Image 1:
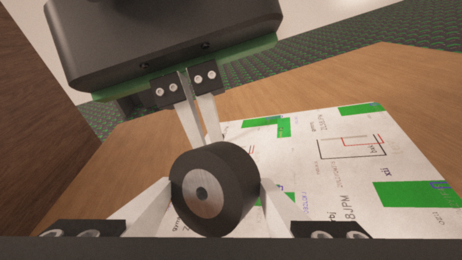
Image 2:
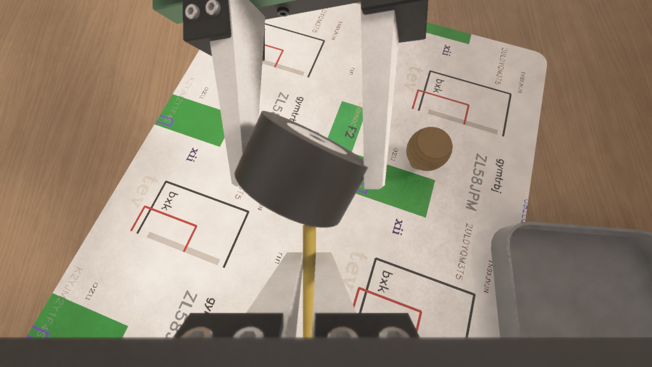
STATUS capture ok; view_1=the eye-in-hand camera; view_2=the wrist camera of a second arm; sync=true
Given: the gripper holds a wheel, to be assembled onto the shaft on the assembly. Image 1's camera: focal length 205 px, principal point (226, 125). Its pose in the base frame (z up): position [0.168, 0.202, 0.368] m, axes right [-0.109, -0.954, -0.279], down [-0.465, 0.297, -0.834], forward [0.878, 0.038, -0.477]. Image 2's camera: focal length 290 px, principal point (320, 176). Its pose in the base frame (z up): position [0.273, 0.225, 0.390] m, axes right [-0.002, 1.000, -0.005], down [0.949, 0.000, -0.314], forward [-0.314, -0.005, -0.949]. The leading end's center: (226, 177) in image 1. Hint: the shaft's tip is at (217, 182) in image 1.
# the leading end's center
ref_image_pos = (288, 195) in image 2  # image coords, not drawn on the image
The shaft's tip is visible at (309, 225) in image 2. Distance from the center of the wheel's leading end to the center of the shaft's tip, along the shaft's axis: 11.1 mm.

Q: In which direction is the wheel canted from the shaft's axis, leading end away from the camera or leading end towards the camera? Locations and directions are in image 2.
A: away
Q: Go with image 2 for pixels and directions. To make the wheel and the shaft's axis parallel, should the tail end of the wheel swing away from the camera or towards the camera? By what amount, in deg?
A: away, 14.3°
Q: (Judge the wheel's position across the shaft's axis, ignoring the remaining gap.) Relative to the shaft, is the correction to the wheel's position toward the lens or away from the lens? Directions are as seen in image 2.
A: Away from the lens
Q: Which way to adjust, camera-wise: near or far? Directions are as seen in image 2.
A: Far.
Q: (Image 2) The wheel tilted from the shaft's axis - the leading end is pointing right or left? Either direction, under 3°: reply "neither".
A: left
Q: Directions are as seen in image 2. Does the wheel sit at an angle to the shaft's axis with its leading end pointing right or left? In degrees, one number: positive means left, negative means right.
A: +25.8
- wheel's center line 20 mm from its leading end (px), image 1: (203, 192)
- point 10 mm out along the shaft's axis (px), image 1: (217, 190)
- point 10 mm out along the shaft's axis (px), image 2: (309, 197)
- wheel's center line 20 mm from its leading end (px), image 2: (315, 142)
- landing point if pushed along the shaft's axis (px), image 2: (288, 228)
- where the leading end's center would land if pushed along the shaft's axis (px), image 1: (226, 169)
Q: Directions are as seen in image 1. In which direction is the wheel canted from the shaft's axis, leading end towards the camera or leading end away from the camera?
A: away
